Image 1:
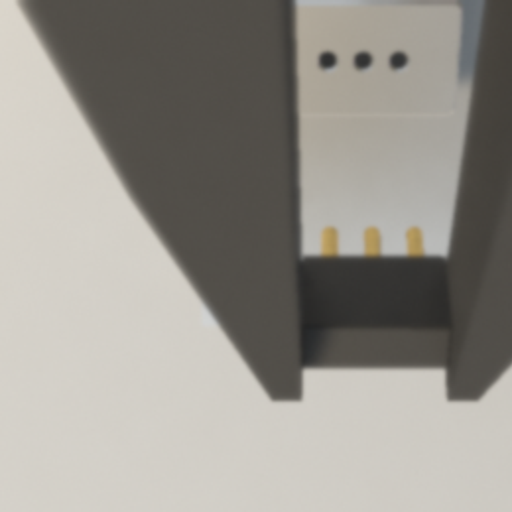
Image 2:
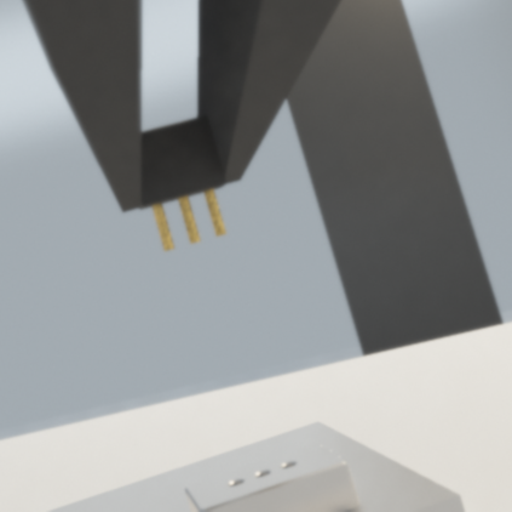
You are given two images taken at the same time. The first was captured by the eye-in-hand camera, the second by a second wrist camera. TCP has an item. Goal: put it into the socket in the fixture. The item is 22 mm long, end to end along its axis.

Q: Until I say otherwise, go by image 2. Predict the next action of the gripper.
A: It's lined up and straight, so slide it straight in.
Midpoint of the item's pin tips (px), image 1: [372, 233]
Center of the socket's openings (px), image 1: [363, 61]
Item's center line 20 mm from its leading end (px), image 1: [375, 336]
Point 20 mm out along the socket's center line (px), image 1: [366, 133]
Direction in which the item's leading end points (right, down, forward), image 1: [0.00, -0.72, 0.69]
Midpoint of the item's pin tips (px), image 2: [195, 242]
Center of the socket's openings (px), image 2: [262, 473]
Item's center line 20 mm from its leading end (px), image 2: [166, 139]
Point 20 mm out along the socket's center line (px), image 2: [231, 365]
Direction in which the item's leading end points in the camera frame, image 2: [0.27, 0.96, -0.08]
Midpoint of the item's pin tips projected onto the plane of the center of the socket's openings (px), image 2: [261, 474]
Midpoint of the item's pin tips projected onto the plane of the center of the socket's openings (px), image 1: [364, 61]
